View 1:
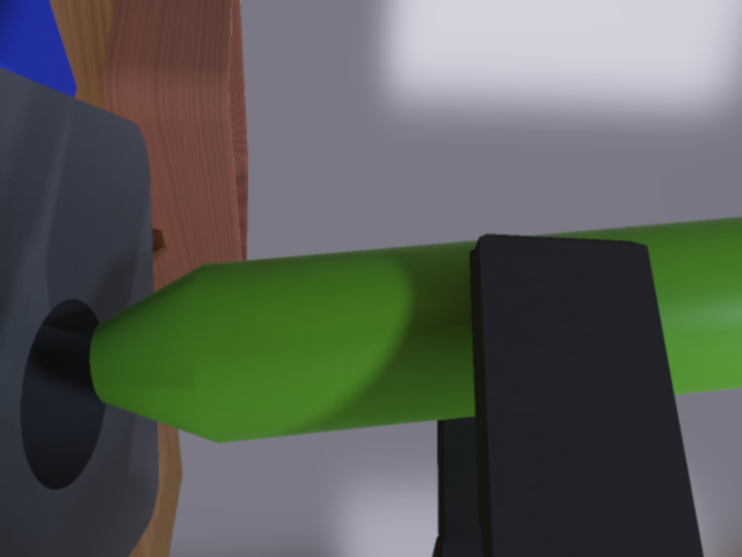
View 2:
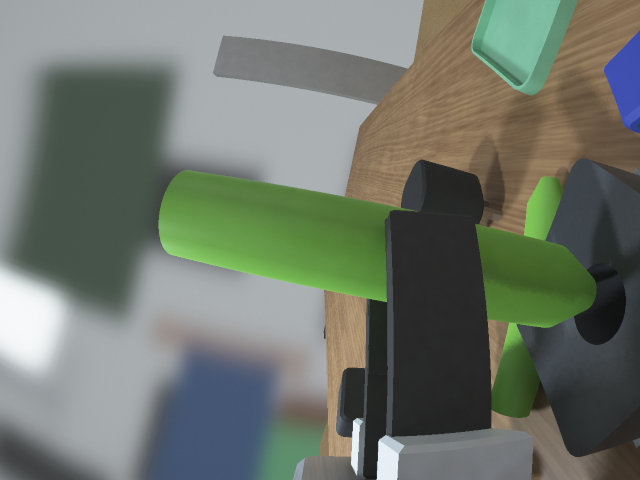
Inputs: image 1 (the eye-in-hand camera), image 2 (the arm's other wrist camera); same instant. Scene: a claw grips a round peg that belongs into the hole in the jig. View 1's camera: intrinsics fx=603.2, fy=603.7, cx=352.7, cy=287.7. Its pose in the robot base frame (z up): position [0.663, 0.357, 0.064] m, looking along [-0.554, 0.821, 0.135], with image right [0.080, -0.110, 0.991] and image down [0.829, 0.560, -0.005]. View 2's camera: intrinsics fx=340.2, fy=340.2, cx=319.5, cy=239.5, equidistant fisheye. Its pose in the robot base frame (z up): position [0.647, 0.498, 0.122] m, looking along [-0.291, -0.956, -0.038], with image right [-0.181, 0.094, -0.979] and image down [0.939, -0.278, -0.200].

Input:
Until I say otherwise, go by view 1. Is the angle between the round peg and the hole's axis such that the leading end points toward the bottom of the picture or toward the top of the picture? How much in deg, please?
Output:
Down, 6 degrees

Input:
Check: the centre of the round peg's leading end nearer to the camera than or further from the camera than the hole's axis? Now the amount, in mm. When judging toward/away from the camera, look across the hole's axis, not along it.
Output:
0 mm

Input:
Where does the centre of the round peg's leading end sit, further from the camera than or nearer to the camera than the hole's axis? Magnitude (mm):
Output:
0 mm

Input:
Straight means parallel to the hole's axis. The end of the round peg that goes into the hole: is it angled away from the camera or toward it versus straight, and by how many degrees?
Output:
Toward the camera, 2°

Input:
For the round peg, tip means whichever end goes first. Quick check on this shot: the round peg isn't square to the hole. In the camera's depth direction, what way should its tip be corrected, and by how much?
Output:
Away from the camera, 2°

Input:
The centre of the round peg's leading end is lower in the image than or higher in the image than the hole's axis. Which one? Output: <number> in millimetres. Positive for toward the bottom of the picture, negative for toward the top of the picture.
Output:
-4
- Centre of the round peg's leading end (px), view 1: (105, 362)
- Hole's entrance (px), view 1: (70, 391)
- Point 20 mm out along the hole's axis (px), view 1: (230, 393)
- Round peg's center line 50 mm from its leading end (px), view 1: (492, 325)
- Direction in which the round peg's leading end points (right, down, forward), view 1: [-0.99, 0.09, -0.06]
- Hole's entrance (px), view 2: (597, 304)
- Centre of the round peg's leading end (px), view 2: (585, 292)
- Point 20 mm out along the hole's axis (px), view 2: (547, 303)
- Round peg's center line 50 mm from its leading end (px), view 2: (429, 261)
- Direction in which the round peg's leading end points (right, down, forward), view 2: [0.98, 0.19, -0.08]
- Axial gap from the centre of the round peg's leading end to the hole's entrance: 4 mm
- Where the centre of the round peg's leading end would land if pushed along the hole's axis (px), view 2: (594, 293)
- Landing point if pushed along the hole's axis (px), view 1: (74, 362)
